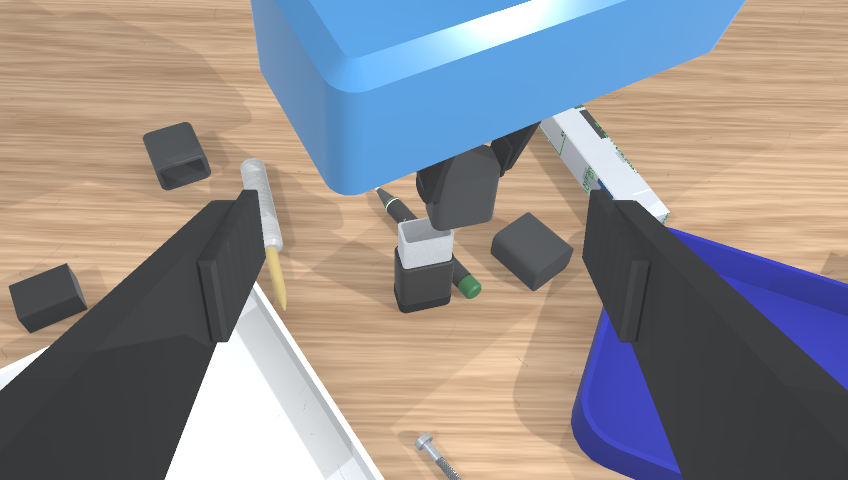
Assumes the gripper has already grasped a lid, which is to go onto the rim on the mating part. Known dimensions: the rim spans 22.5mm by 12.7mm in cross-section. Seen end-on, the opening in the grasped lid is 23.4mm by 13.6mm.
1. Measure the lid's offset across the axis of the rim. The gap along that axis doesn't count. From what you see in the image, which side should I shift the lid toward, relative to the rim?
The left

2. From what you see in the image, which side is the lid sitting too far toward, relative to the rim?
The right

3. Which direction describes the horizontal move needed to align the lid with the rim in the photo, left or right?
Left

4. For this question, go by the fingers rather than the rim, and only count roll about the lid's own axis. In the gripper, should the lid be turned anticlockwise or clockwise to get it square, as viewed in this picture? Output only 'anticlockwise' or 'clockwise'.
anticlockwise

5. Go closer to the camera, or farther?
Closer.

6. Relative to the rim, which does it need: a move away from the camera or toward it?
toward

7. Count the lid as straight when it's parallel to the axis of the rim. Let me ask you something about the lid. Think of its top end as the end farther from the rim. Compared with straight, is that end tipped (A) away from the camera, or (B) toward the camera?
B

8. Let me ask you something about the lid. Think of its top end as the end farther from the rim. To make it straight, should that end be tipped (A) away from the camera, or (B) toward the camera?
A
